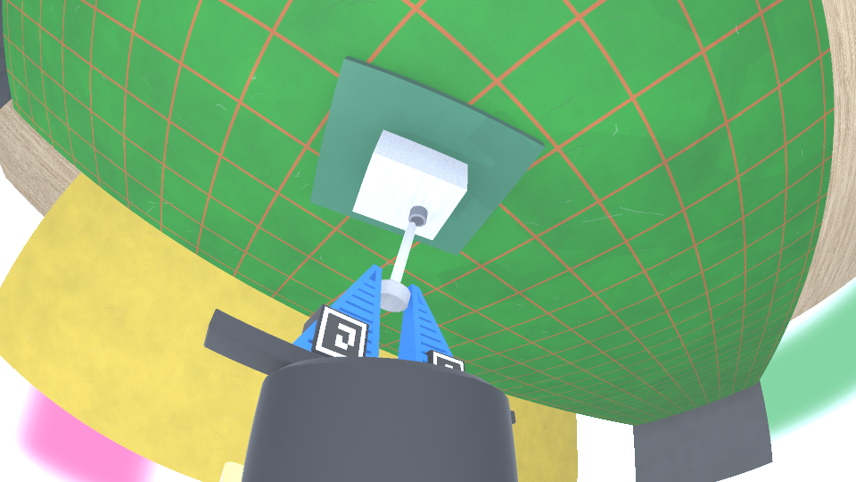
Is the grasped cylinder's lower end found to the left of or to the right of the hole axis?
left
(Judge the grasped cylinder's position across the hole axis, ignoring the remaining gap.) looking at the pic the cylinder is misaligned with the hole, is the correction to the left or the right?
to the right
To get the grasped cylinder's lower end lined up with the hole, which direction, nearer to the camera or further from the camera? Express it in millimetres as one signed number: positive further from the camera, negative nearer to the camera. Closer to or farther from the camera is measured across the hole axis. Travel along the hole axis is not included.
0
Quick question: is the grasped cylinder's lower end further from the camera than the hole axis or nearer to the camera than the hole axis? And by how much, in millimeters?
0 mm
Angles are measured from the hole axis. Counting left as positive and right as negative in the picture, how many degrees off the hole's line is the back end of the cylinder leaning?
5°
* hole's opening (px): [417, 221]
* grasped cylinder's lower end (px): [412, 223]
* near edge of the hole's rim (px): [418, 216]
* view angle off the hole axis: 46 deg
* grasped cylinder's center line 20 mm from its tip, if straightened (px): [406, 255]
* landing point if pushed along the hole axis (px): [413, 220]
